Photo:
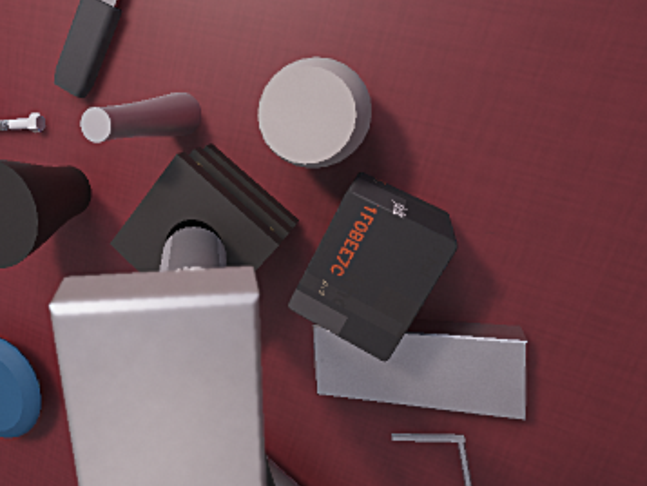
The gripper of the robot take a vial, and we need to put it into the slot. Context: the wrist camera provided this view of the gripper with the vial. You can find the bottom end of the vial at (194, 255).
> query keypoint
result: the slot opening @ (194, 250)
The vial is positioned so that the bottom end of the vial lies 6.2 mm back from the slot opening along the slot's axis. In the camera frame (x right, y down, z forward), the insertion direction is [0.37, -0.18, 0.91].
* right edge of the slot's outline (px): (225, 254)
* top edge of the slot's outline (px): (194, 219)
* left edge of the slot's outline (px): (165, 247)
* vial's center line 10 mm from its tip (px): (193, 267)
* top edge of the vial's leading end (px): (194, 229)
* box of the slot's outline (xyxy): [165, 219, 225, 281]
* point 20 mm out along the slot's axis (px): (172, 267)
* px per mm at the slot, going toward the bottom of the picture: 2.6
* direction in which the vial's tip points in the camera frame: [0.01, -0.29, 0.96]
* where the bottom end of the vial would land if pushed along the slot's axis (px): (200, 250)
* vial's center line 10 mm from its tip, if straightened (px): (183, 263)

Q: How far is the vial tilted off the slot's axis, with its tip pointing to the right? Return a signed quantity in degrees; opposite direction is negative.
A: -20.8

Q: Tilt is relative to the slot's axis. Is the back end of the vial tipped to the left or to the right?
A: right

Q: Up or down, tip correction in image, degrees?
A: Down 5.7°

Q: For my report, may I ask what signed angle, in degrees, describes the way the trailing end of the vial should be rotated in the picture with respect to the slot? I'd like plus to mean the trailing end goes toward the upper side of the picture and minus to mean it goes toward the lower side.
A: +5.7°

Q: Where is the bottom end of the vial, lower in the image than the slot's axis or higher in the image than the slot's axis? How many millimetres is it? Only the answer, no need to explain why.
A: 0 mm

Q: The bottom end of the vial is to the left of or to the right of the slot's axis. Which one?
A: right
